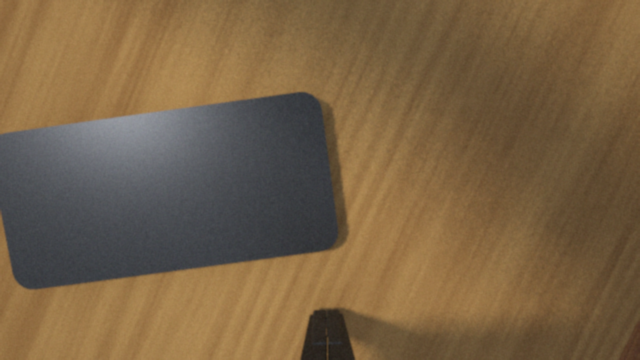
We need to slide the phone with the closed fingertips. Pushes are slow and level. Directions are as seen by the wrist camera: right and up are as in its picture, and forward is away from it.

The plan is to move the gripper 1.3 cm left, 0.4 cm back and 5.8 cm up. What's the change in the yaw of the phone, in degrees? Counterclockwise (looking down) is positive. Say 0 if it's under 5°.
18

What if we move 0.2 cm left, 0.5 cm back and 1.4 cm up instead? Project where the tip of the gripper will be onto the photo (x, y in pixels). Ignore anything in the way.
[323, 291]
